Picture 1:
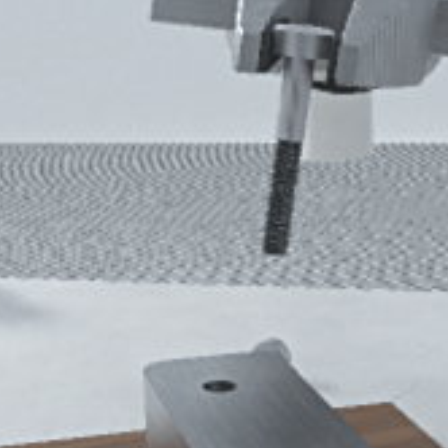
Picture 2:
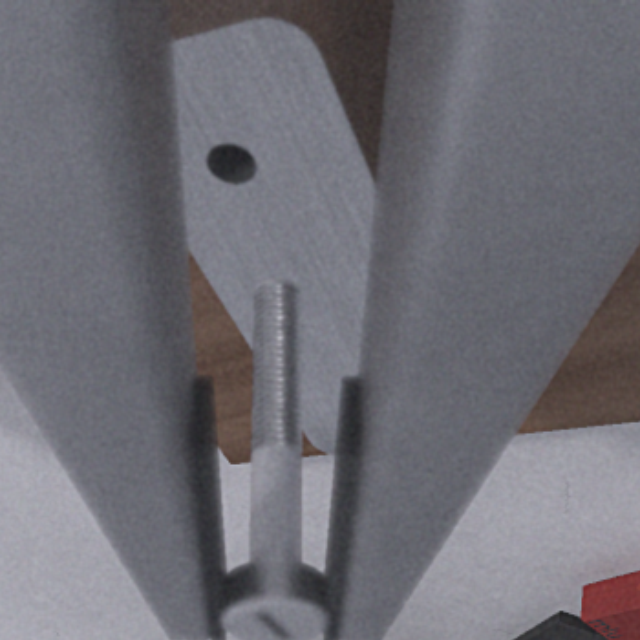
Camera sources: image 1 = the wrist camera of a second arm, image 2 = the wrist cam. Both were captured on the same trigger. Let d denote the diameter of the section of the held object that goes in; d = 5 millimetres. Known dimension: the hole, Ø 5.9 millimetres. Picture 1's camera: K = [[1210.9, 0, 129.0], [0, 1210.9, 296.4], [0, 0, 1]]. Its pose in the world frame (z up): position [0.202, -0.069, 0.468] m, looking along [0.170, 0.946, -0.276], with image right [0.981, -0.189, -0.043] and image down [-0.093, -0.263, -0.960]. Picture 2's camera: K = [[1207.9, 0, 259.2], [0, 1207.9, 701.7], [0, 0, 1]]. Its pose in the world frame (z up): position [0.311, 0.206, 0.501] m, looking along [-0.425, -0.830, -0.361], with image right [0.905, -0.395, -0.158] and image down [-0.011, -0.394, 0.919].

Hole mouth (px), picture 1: (219, 386)
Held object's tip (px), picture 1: (272, 253)
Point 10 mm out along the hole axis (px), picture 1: (218, 330)
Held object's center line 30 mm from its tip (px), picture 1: (298, 72)
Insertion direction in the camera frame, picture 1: [0.04, 0.96, 0.28]
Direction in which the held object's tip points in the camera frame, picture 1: [-0.10, 0.95, 0.30]
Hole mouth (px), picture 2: (231, 164)
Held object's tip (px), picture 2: (278, 293)
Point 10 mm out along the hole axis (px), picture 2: (216, 233)
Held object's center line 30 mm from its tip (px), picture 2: (275, 556)
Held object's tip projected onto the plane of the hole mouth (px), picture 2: (309, 131)
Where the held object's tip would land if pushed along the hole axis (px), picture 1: (274, 376)
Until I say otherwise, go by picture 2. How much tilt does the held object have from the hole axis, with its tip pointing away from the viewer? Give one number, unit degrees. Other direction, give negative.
1
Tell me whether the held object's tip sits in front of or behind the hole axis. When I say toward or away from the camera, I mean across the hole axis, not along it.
In front
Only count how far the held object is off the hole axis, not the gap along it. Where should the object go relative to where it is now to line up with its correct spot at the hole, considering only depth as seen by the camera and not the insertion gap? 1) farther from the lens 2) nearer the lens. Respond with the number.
1
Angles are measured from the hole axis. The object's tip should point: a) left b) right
b
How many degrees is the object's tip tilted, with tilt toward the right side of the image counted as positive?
-8°
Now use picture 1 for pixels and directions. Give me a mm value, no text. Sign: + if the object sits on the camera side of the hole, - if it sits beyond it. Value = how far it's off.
-4.6
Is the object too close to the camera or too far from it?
Too far
